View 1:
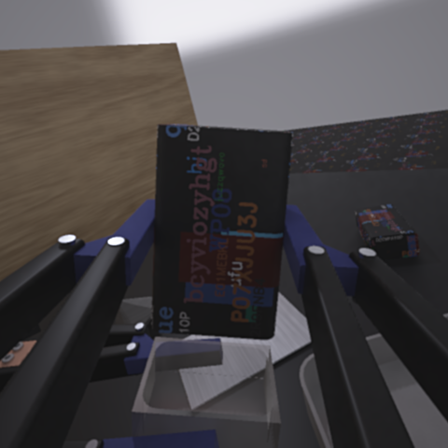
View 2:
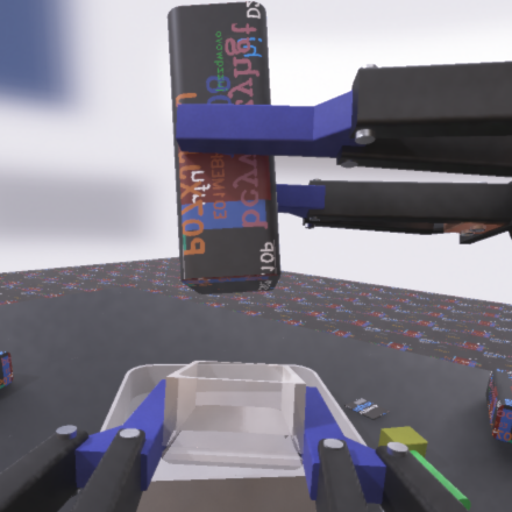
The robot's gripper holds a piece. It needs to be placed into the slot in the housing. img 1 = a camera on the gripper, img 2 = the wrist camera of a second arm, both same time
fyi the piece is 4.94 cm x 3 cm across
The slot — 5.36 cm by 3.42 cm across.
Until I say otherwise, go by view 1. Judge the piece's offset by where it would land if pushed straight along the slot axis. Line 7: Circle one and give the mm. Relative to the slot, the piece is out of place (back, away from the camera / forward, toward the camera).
Back, away from the camera, 3 mm
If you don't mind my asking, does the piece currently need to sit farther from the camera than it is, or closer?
closer
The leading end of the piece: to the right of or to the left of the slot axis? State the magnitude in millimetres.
0 mm
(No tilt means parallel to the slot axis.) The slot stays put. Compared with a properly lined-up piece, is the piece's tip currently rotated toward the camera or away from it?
The tip is rotated 6° toward the camera.
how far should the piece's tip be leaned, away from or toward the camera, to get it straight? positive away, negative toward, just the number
+6°
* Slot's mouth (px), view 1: [209, 374]
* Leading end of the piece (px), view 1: [214, 313]
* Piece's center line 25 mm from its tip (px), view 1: [217, 258]
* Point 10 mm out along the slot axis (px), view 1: [210, 355]
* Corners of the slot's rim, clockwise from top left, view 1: [158, 340], [266, 348], [275, 417], [138, 407]
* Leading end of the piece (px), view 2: [233, 286]
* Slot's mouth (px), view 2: [239, 369]
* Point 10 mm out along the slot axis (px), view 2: [240, 340]
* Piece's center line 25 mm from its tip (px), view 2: [230, 214]
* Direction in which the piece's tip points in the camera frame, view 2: [0.05, 1.00, -0.02]
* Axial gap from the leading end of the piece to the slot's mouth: 29 mm
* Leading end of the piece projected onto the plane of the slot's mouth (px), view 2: [229, 369]
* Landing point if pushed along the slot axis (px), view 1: [210, 368]
